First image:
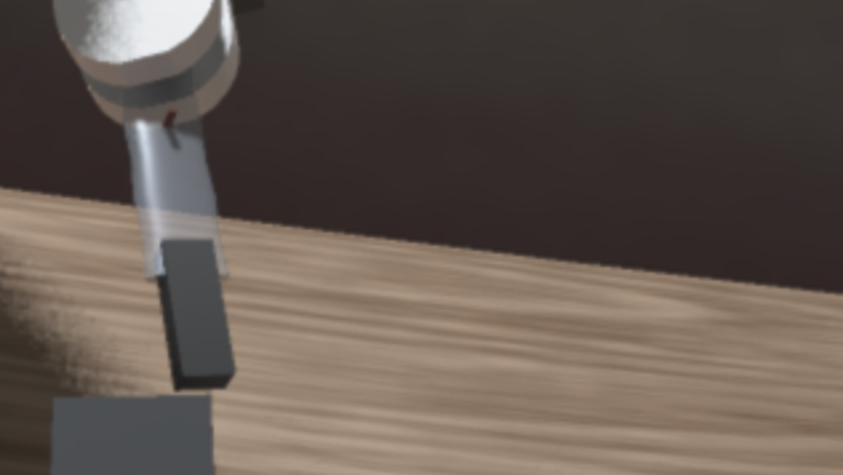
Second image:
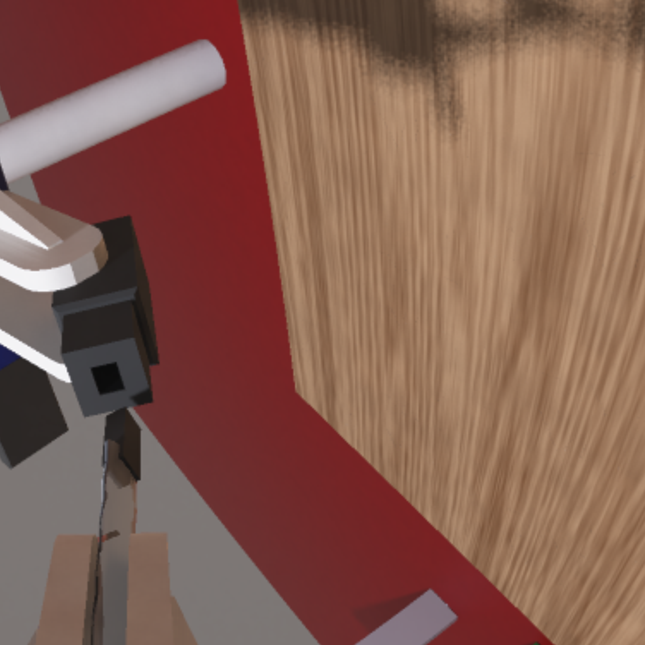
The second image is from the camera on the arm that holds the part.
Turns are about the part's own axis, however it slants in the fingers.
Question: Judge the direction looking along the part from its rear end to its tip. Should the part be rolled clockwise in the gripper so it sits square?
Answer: yes
